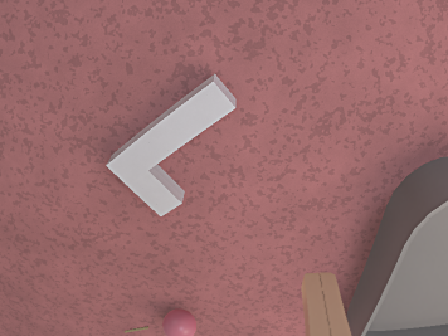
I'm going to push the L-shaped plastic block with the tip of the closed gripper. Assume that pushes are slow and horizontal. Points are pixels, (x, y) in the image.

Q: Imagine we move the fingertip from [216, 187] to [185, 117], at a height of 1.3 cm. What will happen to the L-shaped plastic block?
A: It slides, and turns counterclockwise by about 20° (seen from above).
